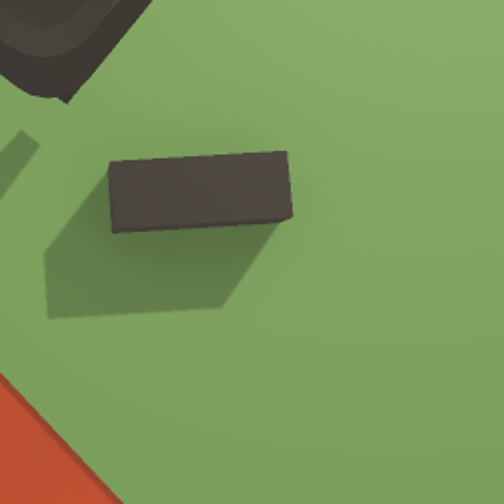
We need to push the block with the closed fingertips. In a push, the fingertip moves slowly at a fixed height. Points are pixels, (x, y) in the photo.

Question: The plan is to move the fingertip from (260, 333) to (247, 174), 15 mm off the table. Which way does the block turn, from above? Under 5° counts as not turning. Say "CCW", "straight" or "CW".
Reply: CCW
